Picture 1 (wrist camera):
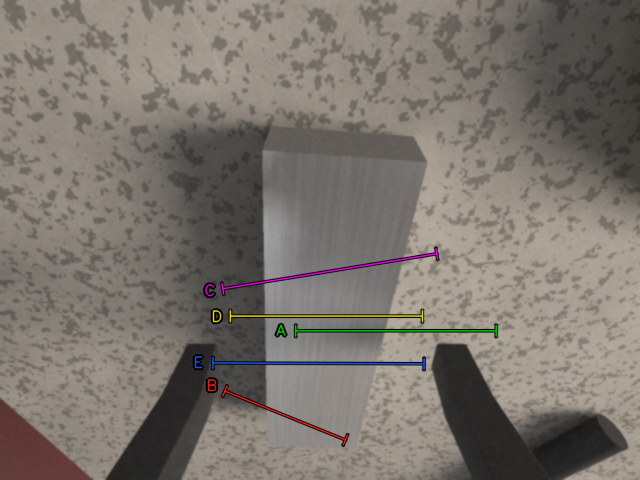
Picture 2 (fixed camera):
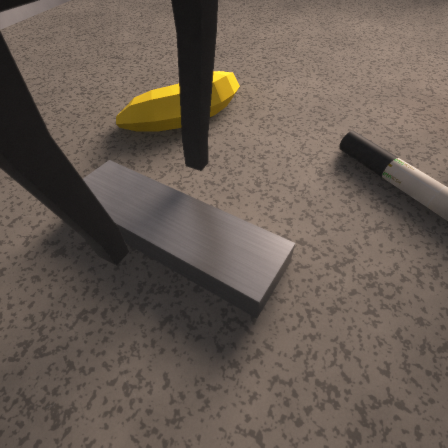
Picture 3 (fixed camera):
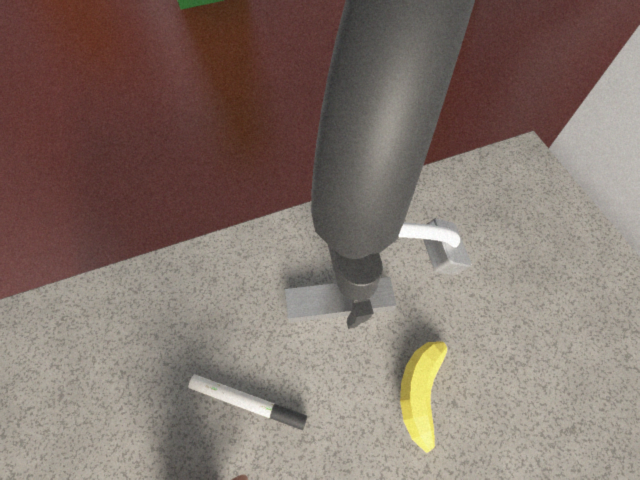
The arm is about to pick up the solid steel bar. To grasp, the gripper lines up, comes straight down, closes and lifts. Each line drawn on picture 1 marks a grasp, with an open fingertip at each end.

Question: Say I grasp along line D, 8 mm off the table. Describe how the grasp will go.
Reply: It's held firmly, and lifts cleanly.
